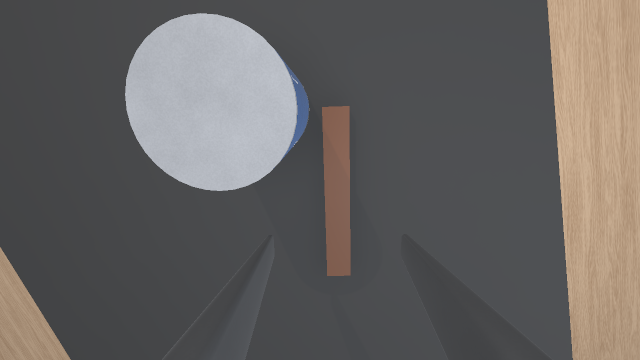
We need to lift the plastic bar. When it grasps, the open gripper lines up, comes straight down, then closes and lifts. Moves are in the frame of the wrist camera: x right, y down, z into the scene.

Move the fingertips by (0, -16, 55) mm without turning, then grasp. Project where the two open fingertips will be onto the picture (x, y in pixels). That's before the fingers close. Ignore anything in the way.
(284, 210) and (380, 210)

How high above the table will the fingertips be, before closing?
17 mm

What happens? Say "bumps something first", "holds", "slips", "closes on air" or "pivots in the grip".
closes on air
